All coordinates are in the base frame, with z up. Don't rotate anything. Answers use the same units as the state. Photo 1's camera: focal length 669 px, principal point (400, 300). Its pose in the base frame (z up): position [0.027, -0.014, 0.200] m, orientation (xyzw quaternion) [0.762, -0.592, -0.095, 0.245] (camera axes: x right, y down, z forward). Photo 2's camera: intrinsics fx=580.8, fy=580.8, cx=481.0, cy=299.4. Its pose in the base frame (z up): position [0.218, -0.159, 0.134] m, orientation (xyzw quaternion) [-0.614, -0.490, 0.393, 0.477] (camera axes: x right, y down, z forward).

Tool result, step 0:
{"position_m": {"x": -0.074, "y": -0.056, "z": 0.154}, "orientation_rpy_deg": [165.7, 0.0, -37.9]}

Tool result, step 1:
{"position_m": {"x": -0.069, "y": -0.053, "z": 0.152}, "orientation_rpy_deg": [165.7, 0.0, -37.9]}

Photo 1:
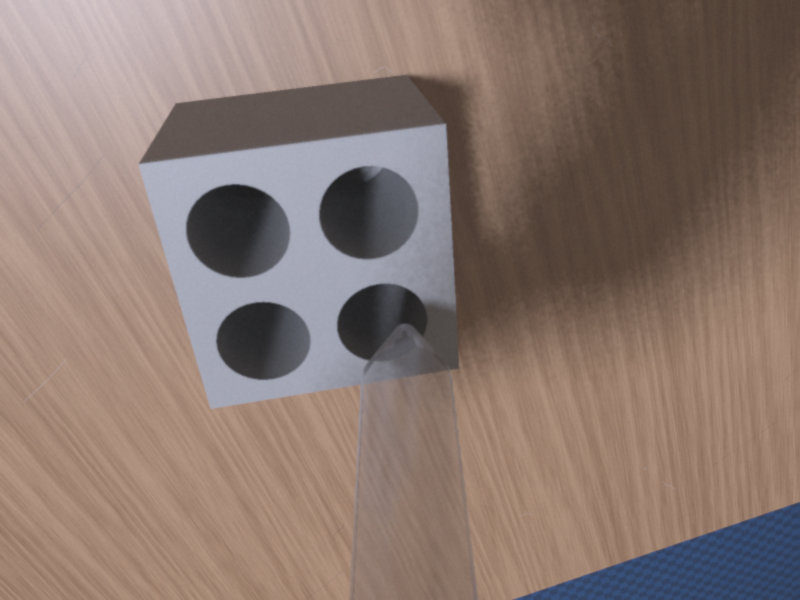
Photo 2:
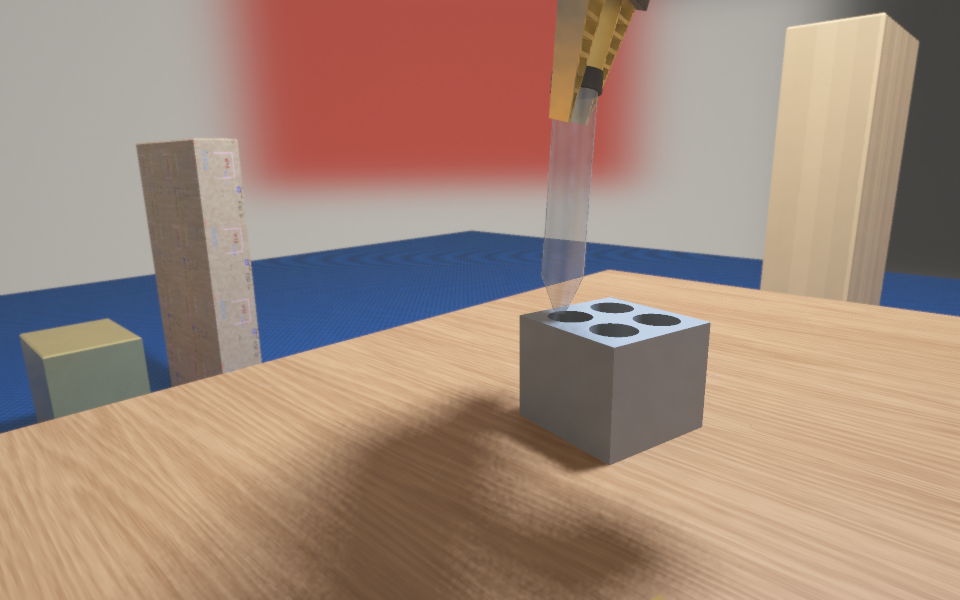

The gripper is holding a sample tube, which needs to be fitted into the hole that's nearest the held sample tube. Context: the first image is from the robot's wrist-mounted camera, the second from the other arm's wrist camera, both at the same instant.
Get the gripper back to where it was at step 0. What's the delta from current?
{"x": -0.005, "y": -0.003, "z": 0.002}
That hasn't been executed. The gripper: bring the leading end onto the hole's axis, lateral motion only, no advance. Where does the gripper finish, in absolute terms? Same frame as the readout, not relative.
{"x": -0.069, "y": -0.047, "z": 0.152}
